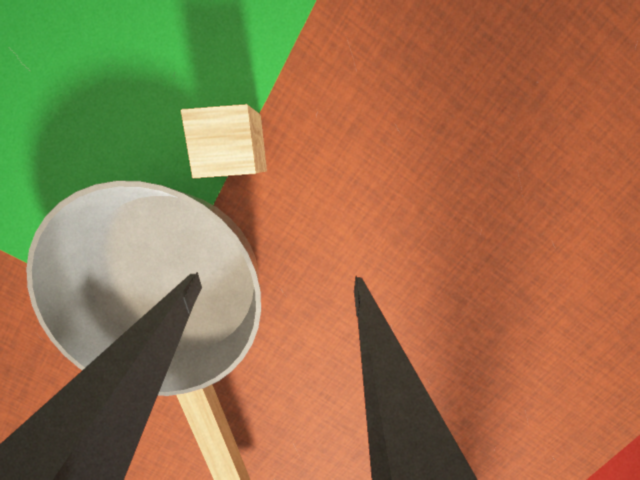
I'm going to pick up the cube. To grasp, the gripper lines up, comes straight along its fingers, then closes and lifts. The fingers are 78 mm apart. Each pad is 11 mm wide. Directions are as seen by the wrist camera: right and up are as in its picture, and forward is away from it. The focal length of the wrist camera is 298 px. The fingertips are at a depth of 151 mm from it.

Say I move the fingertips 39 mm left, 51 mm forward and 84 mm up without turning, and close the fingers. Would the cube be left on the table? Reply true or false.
false

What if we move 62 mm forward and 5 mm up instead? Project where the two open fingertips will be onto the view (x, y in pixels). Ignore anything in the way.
(235, 260) and (344, 263)

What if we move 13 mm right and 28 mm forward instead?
(240, 274) and (370, 277)

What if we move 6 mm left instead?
(188, 279) and (342, 283)

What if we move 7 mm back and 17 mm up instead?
(194, 245) and (356, 249)

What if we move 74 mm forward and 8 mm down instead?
(239, 277) and (343, 279)

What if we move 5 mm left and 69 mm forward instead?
(230, 267) and (336, 269)

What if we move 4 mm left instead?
(192, 279) and (346, 283)

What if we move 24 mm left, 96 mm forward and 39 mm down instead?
(217, 311) and (311, 314)
